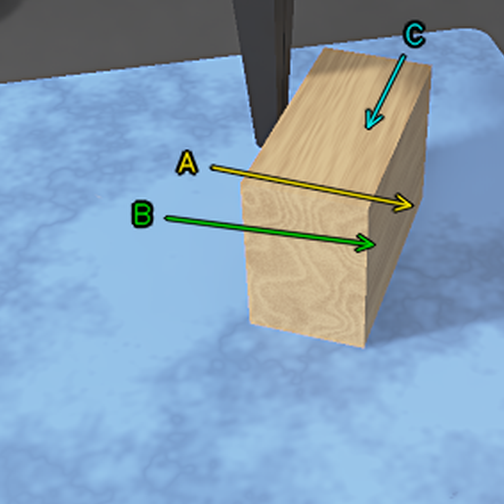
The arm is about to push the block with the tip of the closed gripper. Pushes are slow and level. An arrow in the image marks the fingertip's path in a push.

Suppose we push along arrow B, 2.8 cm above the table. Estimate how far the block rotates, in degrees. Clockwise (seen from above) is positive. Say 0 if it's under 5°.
-41
